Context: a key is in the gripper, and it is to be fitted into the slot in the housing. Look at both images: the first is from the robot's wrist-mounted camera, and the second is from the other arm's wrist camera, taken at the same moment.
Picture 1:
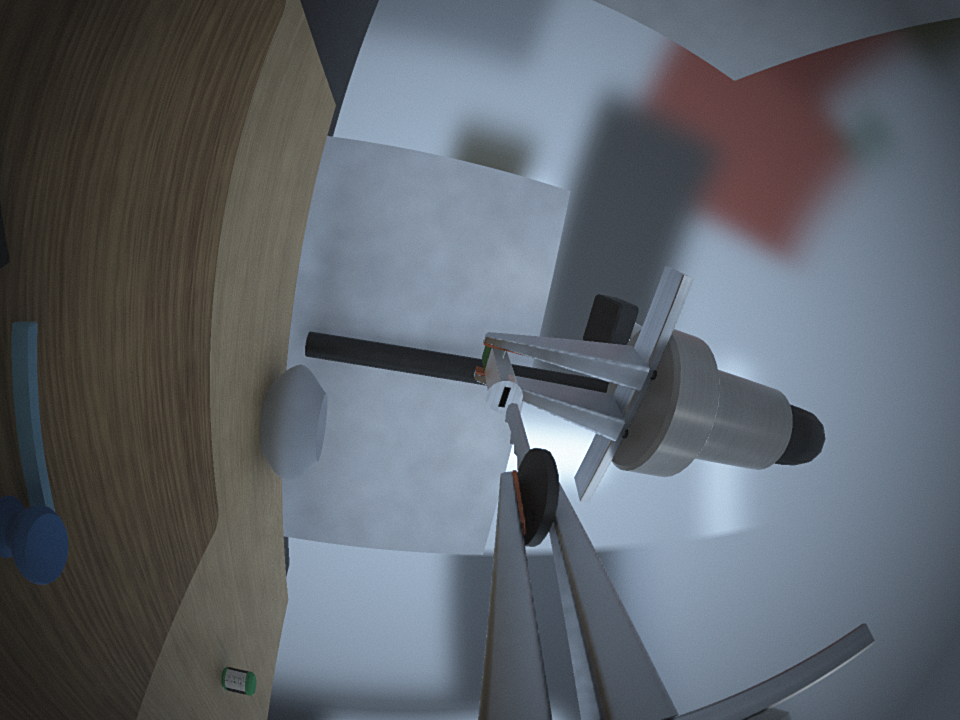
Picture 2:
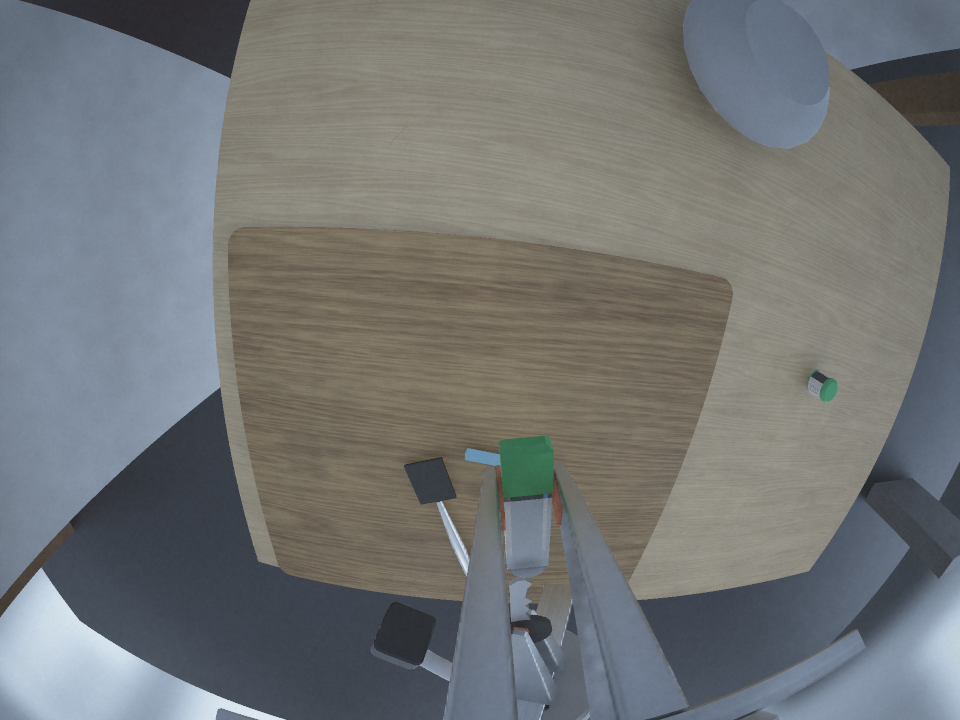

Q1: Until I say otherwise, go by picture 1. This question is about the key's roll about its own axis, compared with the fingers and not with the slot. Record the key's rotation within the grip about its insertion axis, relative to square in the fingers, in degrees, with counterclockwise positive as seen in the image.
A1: -21°
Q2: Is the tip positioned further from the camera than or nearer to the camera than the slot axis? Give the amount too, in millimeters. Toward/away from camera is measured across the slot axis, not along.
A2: nearer, 1.7 mm
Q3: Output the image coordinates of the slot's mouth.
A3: (504, 397)
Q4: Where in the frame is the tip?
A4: (509, 408)
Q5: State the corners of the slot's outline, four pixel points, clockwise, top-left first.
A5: (504, 386), (511, 387), (504, 407), (497, 406)
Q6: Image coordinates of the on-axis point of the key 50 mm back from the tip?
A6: (535, 508)
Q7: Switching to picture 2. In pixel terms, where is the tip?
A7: (521, 578)
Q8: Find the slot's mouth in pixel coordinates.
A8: (526, 559)
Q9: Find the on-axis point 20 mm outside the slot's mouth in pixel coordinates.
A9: (526, 589)
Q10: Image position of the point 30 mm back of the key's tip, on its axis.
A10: (521, 615)
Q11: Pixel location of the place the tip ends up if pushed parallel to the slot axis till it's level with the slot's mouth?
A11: (520, 560)
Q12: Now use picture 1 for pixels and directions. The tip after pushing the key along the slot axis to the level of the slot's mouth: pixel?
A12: (505, 393)
